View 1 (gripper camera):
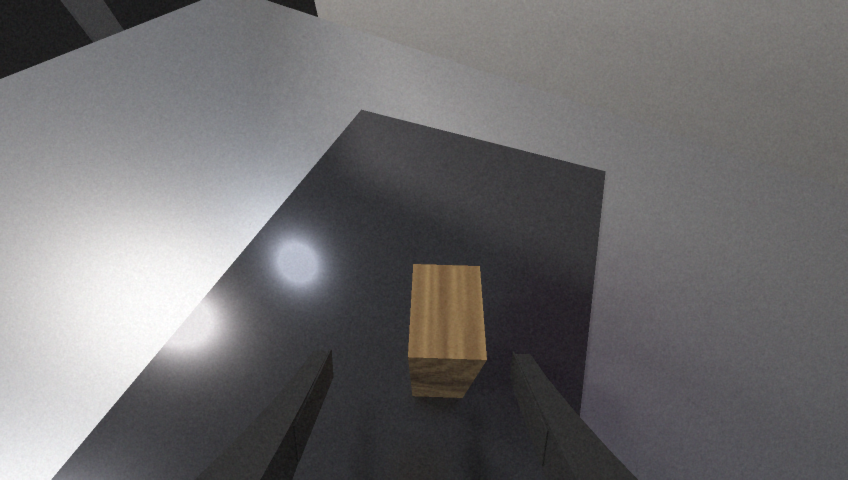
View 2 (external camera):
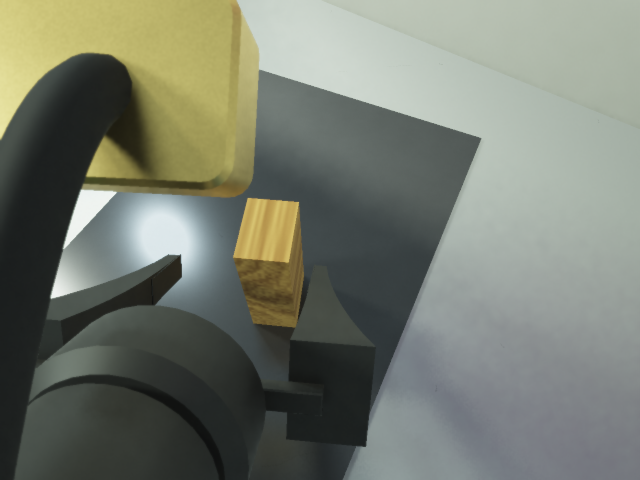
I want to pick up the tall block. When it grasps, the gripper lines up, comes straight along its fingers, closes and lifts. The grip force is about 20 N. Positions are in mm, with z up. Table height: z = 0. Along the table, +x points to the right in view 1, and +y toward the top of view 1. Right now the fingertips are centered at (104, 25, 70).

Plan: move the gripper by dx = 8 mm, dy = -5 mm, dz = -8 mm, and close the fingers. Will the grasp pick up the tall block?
No.

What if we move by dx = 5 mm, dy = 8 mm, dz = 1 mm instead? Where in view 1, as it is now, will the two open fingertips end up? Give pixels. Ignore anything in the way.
(345, 343) and (519, 346)

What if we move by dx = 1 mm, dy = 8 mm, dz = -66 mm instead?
(361, 377) and (485, 379)

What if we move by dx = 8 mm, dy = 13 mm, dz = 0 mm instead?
(354, 331) and (523, 334)

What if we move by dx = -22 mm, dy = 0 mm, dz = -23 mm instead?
(296, 376) and (453, 378)
